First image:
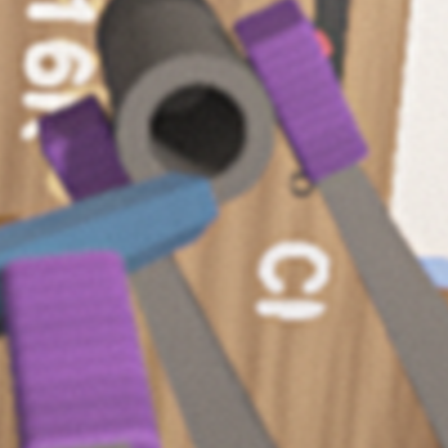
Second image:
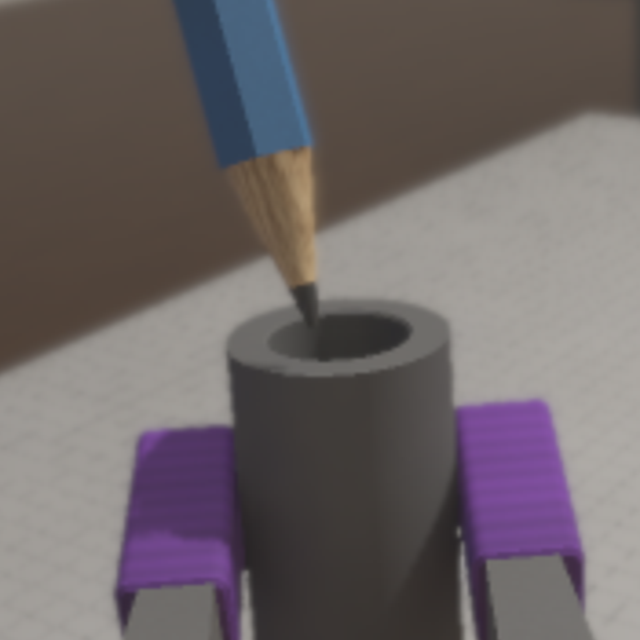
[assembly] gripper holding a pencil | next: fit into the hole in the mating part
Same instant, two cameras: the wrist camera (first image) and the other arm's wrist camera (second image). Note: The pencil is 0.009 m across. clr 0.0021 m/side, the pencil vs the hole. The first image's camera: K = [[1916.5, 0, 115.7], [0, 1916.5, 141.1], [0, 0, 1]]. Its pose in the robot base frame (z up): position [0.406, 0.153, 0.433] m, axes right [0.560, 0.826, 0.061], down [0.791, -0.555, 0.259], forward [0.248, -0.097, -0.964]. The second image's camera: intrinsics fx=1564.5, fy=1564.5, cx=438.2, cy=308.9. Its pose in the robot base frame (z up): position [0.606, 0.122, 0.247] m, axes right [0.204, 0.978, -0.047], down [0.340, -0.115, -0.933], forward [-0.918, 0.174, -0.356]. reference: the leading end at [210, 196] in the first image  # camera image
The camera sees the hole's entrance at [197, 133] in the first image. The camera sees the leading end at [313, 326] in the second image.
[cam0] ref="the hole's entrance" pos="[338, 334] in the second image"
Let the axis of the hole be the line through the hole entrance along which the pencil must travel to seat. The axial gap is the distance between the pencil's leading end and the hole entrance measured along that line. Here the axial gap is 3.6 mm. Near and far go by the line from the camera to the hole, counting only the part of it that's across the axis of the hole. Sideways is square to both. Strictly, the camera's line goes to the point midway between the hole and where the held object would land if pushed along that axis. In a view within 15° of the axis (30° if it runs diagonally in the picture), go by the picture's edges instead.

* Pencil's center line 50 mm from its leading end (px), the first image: [108, 237]
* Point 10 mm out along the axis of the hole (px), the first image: [204, 151]
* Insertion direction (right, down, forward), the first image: [-0.05, -0.23, 0.97]
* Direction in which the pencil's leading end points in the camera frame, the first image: [0.26, -0.06, 0.96]
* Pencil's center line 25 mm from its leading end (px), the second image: [236, 47]
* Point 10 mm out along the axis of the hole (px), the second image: [331, 230]
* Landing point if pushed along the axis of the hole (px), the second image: [316, 364]
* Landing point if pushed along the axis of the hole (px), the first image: [208, 189]
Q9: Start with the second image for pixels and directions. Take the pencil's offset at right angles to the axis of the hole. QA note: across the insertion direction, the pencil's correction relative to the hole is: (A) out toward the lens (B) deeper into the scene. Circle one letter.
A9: B
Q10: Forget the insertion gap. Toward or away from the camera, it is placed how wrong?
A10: Too much toward the camera
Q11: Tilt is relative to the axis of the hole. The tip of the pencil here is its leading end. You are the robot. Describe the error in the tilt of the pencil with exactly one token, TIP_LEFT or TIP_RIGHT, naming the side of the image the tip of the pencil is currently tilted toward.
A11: TIP_RIGHT
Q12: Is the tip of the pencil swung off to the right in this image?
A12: Yes.
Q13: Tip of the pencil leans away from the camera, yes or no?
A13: No
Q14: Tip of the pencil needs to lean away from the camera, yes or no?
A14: Yes
